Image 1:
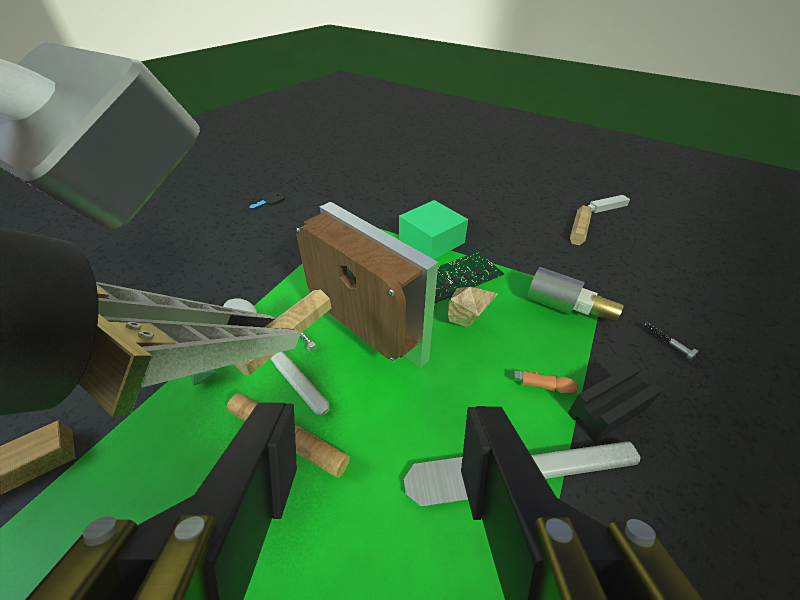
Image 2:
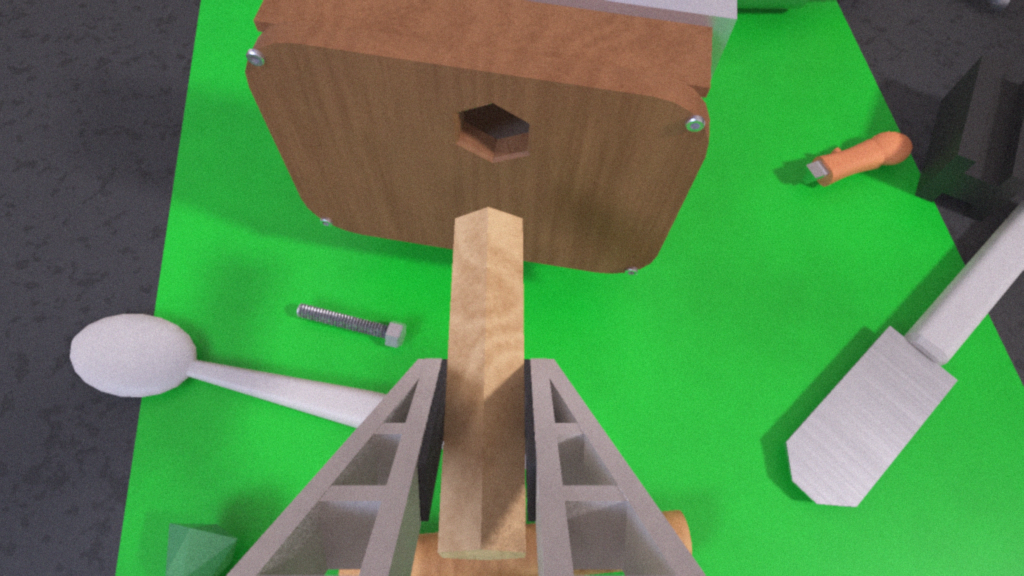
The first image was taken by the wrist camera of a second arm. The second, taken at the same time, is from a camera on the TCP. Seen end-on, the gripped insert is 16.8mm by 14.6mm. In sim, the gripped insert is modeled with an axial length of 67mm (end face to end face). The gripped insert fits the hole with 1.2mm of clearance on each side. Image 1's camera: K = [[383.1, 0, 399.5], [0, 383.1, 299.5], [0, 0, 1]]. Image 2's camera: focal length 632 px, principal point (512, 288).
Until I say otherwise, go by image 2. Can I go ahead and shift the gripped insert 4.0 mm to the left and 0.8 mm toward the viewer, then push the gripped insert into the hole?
Not yet. Swing the gripped insert's back end 9 degrees to the left and 4 degrees away from the viewer, pivoting on its tip. Roll it 2 degrees clockwise, as seen from its back end. Then make that move, and push it straight in.
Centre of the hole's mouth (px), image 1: (347, 277)
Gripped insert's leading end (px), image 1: (322, 299)
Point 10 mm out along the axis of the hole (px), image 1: (336, 284)
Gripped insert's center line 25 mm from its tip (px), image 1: (294, 321)
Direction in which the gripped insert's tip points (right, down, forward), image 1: [0.56, -0.54, 0.62]
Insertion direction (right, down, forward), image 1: [0.69, -0.50, 0.52]
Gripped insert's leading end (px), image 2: (489, 229)
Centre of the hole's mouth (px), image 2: (492, 134)
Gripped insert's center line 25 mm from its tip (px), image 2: (487, 332)
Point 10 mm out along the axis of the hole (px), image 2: (485, 168)
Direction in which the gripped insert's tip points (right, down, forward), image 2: [0.00, -0.88, 0.48]
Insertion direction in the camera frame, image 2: [0.16, -0.88, 0.44]
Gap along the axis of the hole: 25.1 mm
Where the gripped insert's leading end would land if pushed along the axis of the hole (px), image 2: (508, 140)
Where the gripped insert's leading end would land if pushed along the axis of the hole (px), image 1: (351, 281)
